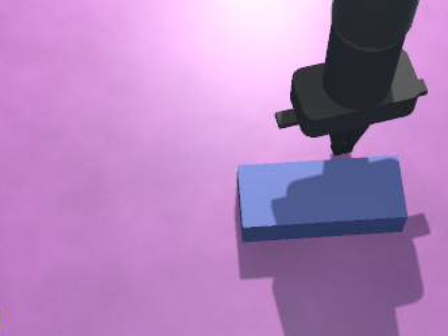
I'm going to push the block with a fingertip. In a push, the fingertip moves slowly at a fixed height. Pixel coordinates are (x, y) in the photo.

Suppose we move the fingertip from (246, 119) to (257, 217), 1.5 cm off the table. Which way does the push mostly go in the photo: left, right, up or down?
down

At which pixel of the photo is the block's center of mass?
(320, 198)

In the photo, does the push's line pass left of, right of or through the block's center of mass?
Left of it

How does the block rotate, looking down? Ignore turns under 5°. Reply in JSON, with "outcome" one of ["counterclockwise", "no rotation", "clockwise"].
{"outcome": "counterclockwise"}
